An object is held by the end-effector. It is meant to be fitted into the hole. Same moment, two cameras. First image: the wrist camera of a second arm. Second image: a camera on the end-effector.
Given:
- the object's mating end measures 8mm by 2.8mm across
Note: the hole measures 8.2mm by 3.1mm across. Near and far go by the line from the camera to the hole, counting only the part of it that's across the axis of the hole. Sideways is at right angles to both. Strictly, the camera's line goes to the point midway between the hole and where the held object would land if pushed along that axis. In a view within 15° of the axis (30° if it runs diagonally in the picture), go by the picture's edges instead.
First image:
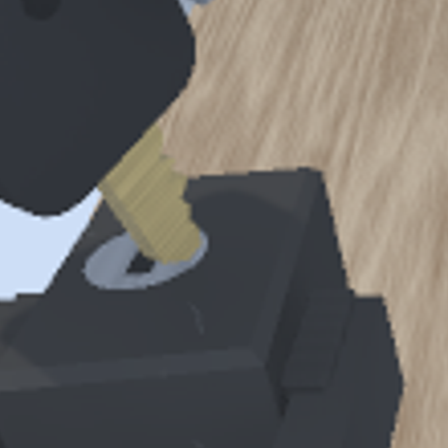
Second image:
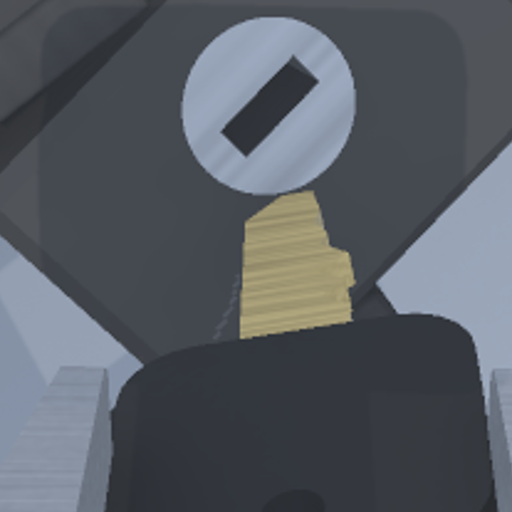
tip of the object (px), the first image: [186, 247]
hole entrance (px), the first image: [146, 255]
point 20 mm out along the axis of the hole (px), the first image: [92, 104]
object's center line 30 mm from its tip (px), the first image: [71, 66]
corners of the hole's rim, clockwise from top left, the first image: [143, 238], [169, 235], [150, 273], [123, 276]
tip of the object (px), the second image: [300, 208]
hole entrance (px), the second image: [269, 106]
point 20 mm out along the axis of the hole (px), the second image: [350, 160]
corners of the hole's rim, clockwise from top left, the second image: [293, 54], [319, 81], [246, 158], [219, 131]
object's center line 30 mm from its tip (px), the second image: [299, 444]
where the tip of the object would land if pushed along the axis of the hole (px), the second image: [288, 199]
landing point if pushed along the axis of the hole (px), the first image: [193, 269]
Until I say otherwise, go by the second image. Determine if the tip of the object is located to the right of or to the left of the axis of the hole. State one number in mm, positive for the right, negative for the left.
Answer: 2
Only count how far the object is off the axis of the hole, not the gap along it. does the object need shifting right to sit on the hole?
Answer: no
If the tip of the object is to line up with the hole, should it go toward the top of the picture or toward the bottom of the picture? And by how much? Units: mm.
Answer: up, 8 mm
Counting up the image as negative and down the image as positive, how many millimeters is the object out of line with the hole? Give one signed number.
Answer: +8 mm
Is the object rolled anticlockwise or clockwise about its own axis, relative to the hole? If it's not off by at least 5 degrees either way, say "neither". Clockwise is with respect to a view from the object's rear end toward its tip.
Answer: clockwise
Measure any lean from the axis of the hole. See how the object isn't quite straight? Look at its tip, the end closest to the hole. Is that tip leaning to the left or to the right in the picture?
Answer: Right
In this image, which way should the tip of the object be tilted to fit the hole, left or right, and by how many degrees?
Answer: Left, 16.3 degrees
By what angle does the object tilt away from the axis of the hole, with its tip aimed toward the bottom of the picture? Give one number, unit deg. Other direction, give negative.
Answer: -16.5
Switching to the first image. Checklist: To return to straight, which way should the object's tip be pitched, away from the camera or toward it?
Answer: The tip should be pitched 22.0° toward the camera.
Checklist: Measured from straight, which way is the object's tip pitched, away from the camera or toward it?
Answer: The tip is pitched 22.0° away from the camera.
